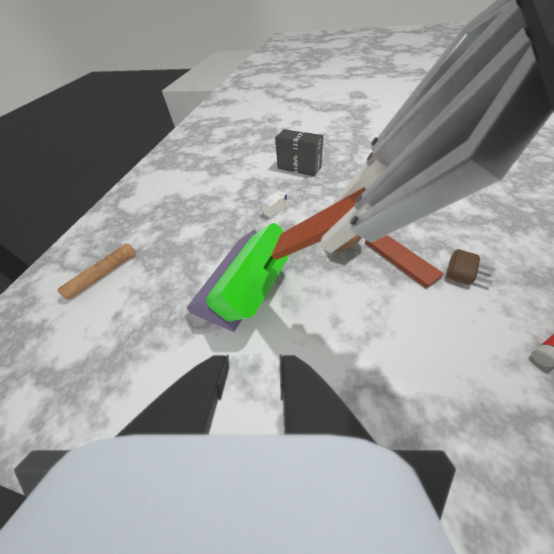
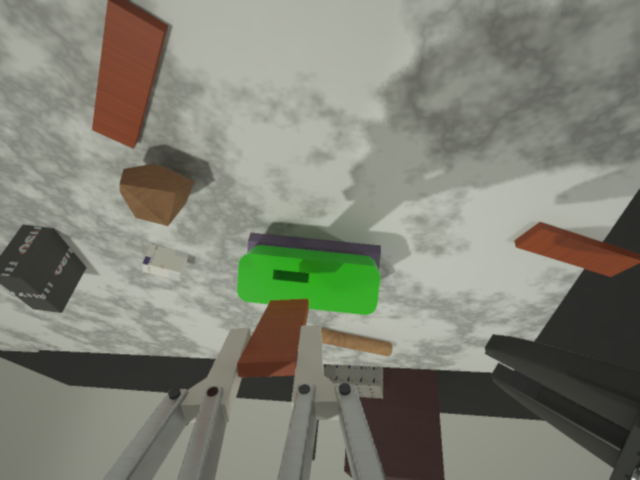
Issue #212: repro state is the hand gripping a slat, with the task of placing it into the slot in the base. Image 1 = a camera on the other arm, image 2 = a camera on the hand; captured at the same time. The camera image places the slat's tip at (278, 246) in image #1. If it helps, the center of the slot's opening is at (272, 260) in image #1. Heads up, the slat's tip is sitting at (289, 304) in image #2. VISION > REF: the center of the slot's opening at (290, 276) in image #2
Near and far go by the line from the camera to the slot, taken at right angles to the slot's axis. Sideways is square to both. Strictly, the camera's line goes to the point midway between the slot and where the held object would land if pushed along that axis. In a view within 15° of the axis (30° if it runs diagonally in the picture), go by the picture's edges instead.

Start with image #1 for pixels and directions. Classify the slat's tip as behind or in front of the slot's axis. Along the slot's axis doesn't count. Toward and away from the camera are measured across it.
In front
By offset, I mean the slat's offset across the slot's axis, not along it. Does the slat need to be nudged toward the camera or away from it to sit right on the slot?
Away from it
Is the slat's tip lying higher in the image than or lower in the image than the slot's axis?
Higher
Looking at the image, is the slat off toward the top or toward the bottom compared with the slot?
It's off toward the top of the image.
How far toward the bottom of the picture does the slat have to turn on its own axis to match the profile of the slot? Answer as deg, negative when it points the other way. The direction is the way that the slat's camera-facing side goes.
-9
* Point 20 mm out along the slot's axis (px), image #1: (284, 254)
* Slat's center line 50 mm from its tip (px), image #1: (320, 226)
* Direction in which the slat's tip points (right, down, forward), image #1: [-0.58, 0.18, 0.79]
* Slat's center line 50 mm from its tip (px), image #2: (278, 334)
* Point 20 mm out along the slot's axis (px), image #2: (286, 283)
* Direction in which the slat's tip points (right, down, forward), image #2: [0.05, -0.14, 0.99]
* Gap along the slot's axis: 26.1 mm
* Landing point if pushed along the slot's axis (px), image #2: (294, 292)
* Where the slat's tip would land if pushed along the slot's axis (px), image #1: (262, 255)
